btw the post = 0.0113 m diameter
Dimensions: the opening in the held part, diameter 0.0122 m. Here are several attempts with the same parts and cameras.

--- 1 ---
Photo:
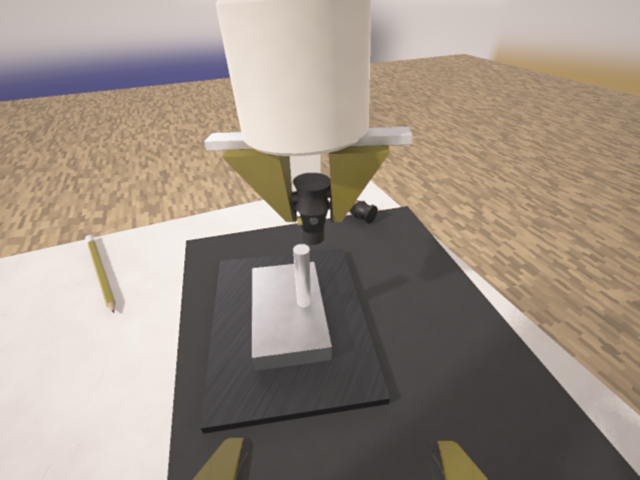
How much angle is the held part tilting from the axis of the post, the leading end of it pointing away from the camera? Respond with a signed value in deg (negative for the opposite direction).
-0.7
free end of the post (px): (301, 249)
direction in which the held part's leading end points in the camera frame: [0.00, 0.79, 0.61]

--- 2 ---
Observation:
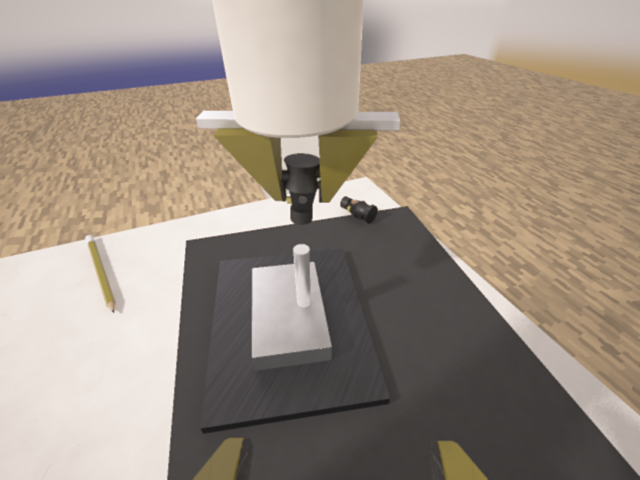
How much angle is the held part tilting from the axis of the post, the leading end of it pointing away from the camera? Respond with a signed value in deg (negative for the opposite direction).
-3.0
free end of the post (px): (301, 249)
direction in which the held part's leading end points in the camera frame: [-0.04, 0.82, 0.58]

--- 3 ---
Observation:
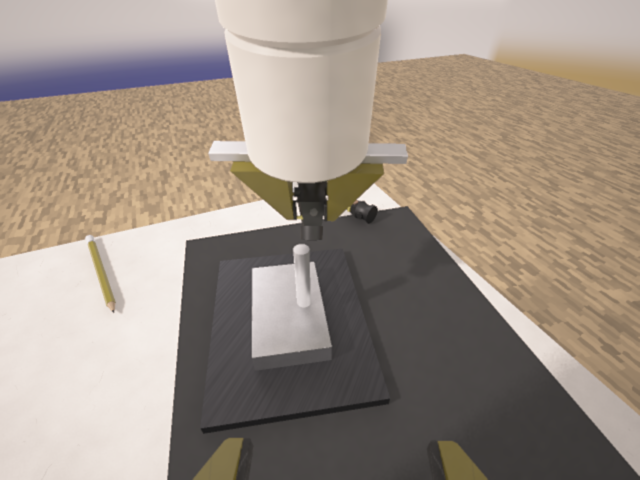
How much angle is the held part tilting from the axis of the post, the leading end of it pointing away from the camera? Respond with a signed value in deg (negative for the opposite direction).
-34.8
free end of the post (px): (301, 249)
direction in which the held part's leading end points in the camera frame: [0.00, 1.00, 0.07]

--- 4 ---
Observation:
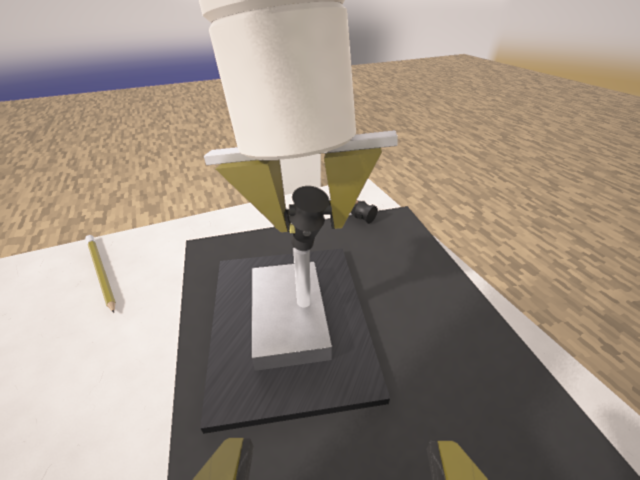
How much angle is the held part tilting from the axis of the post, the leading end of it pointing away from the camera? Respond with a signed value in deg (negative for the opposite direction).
12.8
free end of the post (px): (301, 249)
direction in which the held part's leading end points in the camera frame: [-0.16, 0.63, 0.76]

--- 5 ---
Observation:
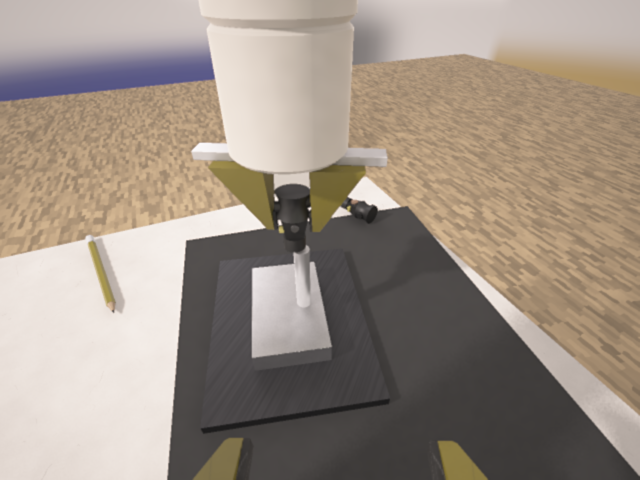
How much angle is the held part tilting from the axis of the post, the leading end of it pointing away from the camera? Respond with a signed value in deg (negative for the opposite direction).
-5.0
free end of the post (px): (301, 249)
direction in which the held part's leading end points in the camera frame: [0.00, 0.83, 0.55]

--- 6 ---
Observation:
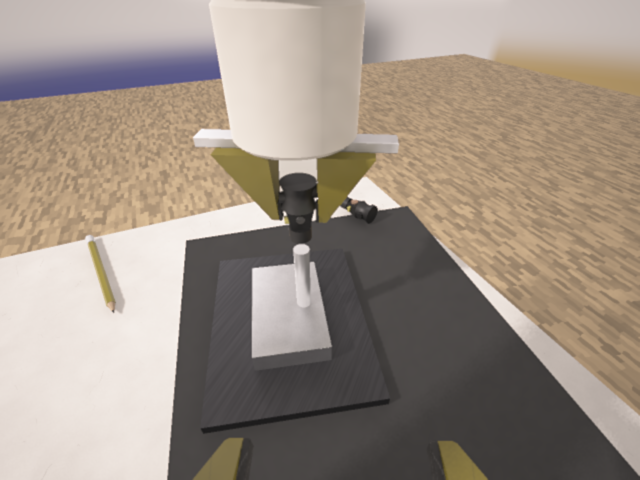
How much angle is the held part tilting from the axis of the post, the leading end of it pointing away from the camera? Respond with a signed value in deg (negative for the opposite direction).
0.0
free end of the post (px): (301, 249)
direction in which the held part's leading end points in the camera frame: [0.00, 0.78, 0.62]

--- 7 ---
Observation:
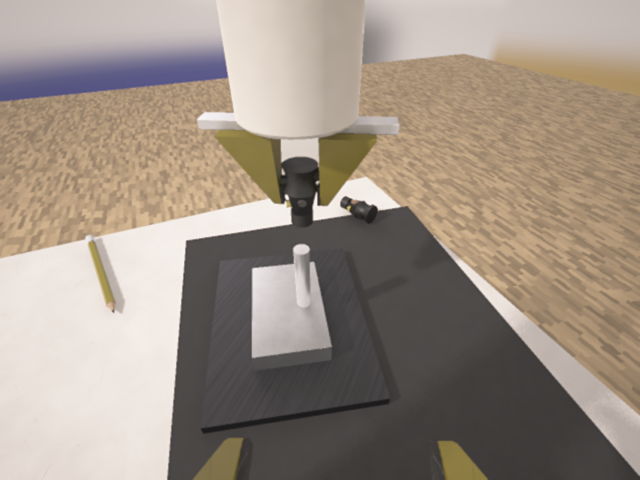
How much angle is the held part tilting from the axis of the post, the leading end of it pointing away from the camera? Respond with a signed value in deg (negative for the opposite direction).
0.0
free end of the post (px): (301, 249)
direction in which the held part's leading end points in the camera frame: [0.00, 0.78, 0.62]

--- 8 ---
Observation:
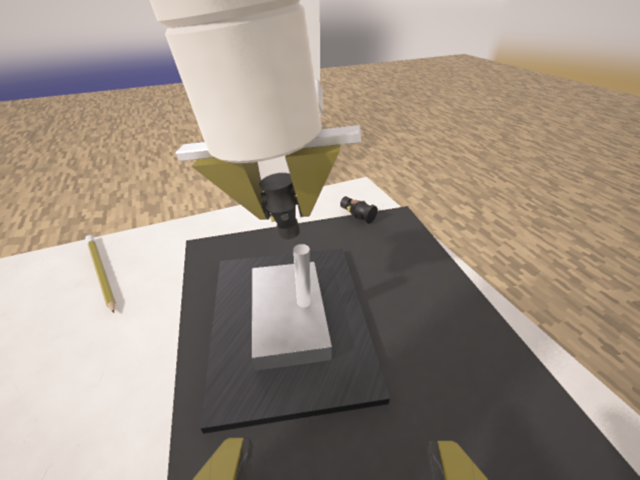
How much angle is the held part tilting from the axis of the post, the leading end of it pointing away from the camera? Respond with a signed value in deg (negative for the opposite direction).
-1.2
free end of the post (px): (301, 249)
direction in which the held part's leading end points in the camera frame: [0.14, 0.78, 0.61]
